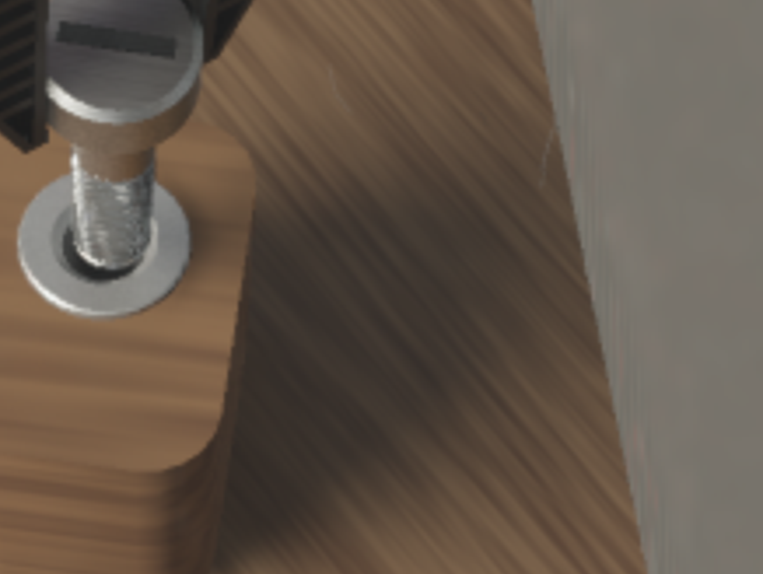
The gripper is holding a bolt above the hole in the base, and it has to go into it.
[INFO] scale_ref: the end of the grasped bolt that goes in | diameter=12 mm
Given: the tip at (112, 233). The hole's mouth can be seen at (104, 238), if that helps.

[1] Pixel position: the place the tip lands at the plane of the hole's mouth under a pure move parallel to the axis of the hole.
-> (112, 265)

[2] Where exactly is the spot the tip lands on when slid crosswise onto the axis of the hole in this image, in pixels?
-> (103, 205)

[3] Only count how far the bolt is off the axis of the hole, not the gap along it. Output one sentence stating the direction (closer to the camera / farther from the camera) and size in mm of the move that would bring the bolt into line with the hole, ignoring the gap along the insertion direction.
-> Move it 5 mm farther from the camera.

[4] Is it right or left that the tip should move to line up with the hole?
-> Left

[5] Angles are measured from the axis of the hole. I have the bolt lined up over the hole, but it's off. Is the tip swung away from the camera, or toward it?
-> Away from the camera.

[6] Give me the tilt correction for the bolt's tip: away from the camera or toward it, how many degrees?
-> Toward the camera, 8°

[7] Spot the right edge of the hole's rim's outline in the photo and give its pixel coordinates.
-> (147, 238)

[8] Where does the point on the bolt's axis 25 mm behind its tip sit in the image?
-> (113, 161)

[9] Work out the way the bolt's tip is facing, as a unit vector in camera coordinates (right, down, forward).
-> [-0.05, 0.29, 0.96]
